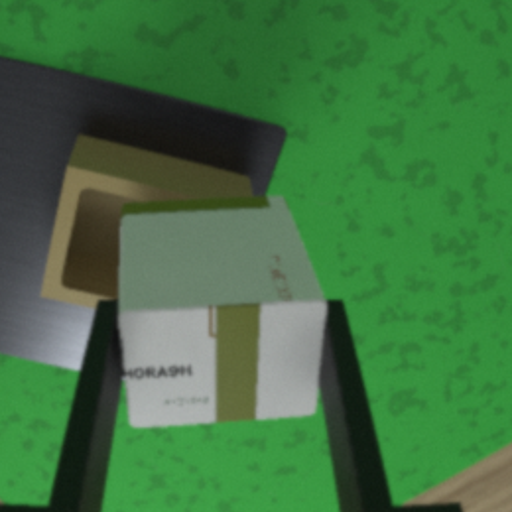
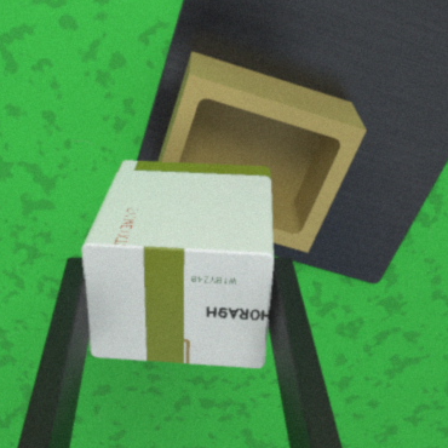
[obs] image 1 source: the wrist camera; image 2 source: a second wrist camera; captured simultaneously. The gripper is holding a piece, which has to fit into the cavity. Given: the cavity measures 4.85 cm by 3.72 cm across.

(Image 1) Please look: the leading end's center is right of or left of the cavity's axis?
right
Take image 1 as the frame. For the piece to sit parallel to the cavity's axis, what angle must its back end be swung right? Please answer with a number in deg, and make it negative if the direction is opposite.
-3
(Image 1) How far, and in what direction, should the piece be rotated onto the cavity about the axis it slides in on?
17 degrees clockwise
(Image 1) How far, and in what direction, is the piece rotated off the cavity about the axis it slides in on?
17 degrees counterclockwise
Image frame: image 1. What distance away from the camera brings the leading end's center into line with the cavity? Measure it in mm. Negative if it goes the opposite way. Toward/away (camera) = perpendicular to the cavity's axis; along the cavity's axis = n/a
10.1
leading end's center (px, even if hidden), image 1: [204, 252]
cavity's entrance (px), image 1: [143, 255]
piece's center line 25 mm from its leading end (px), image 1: [212, 299]
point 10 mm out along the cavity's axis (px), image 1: [142, 271]
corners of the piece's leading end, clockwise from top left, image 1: [122, 203], [283, 196], [278, 296], [130, 304]
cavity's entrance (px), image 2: [252, 169]
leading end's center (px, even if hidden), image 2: [194, 214]
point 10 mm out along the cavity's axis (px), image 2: [254, 182]
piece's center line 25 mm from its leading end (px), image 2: [187, 252]
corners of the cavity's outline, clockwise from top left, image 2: [200, 96], [343, 140], [299, 235], [167, 197]
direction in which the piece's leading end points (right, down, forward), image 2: [0.10, -0.51, 0.85]
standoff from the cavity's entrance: 15.0 mm
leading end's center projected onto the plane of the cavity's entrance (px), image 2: [195, 193]
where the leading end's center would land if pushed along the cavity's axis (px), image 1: [203, 228]
